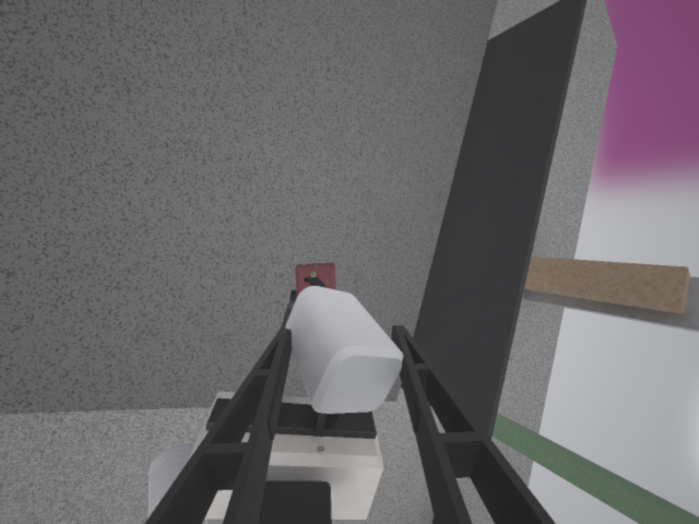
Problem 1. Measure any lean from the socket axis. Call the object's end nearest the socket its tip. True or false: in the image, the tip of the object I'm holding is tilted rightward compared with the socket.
False
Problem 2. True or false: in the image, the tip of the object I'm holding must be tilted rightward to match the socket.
True
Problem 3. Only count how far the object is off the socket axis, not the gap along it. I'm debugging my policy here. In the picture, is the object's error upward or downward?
Upward
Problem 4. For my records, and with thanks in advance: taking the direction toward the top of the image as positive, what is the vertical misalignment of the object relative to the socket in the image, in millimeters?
+5.6 mm
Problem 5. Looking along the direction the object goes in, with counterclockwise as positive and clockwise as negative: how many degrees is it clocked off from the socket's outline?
-22.4°
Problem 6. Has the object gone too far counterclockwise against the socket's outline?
No
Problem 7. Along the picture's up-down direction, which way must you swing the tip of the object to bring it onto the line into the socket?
Downward
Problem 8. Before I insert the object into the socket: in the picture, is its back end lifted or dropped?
Dropped
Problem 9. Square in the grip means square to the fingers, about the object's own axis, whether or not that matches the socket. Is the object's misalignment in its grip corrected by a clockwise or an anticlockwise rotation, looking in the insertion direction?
Anticlockwise
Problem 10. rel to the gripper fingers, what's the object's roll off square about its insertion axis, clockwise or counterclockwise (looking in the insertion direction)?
clockwise
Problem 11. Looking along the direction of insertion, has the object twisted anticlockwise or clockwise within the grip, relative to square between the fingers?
clockwise
